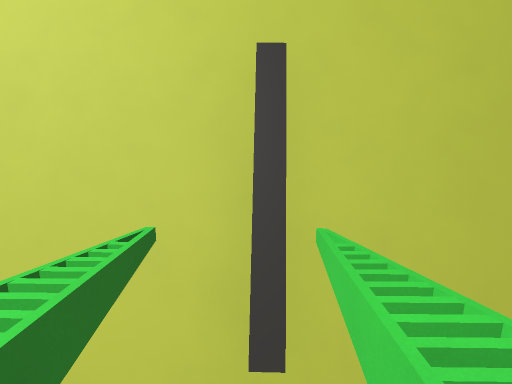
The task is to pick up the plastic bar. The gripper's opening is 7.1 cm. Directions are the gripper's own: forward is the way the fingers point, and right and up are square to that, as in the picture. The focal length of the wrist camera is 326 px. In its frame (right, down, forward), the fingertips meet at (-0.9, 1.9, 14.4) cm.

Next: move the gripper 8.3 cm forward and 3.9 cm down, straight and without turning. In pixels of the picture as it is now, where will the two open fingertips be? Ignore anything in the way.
(195, 244) and (293, 245)

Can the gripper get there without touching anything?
No.
